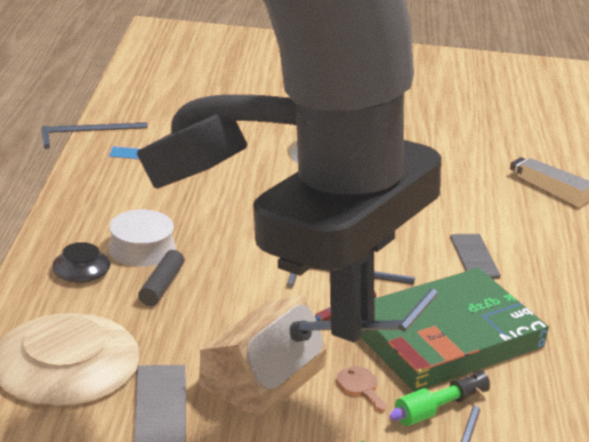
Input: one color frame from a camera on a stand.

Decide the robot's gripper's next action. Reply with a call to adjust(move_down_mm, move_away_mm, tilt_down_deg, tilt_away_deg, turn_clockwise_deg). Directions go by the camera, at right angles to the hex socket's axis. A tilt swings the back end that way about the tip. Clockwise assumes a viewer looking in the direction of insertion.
adjust(2.9, 8.6, -5, 5, 11)
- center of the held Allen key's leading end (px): [302, 325]
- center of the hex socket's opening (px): [305, 330]
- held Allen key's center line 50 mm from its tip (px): [361, 325]
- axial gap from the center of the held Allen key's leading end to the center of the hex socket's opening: 6.2 mm
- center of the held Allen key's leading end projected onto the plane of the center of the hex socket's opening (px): [294, 327]
